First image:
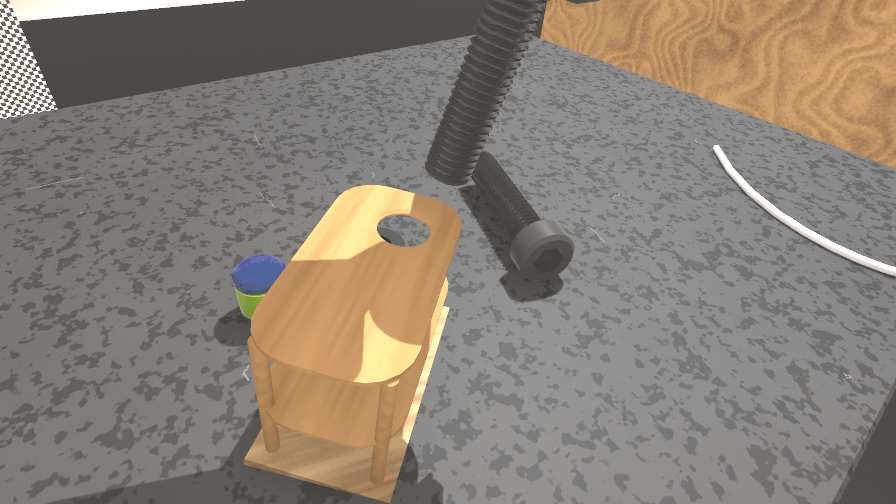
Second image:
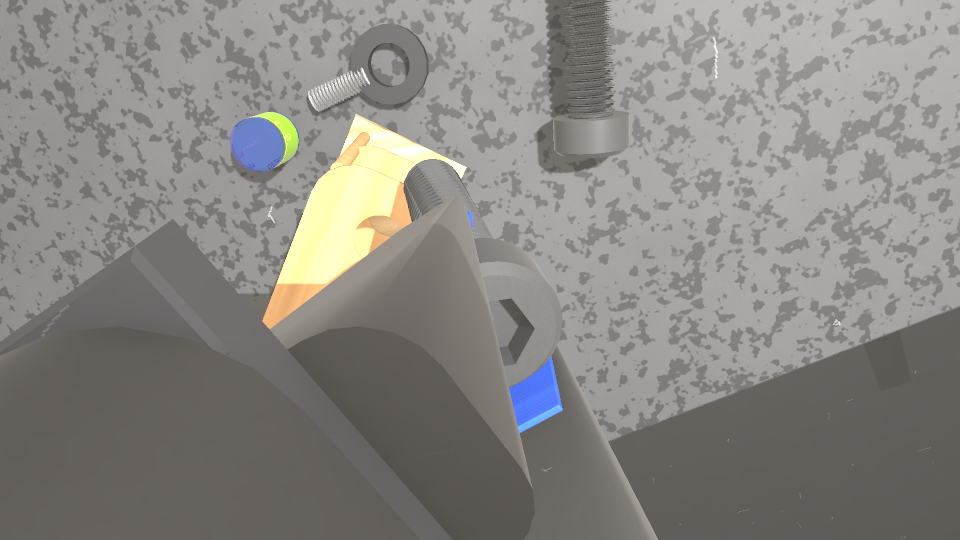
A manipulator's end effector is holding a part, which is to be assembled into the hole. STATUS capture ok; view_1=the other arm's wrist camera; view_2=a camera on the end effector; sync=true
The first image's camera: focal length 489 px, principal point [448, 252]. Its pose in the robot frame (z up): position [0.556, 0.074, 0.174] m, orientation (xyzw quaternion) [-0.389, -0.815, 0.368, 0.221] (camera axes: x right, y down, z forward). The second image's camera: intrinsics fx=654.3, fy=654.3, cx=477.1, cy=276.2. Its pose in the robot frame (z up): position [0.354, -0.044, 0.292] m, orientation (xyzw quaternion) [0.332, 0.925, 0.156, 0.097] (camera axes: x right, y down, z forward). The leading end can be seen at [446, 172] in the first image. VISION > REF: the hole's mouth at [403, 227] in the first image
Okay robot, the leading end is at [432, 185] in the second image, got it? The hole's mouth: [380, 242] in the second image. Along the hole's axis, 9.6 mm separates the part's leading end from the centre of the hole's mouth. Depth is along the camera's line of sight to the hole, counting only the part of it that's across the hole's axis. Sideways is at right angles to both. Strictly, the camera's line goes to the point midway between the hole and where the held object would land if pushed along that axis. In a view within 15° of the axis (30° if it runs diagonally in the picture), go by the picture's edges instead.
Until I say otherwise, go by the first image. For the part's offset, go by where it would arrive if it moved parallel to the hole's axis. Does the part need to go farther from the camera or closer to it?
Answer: Closer to the camera, by 28.5 mm.
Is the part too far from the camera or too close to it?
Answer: Too far from the camera, by 28.5 mm.
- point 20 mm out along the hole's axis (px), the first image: [409, 183]
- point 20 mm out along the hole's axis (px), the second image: [372, 261]
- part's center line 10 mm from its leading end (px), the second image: [435, 194]
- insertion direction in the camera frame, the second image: [0.00, -0.39, 0.92]
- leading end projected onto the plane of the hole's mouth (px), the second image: [433, 178]
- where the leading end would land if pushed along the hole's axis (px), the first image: [443, 192]
